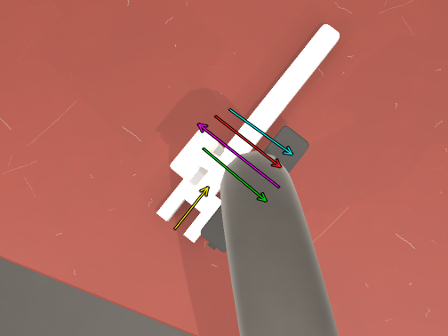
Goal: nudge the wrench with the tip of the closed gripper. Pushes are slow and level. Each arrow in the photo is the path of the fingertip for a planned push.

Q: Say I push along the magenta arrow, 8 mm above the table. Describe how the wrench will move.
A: It slides, and turns clockwise by about 25° (seen from above).

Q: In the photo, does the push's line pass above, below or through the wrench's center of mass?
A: Below it

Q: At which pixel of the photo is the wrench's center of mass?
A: [248, 136]

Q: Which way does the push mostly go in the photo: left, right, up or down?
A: left

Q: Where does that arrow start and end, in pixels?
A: From [278, 187] to [198, 124]
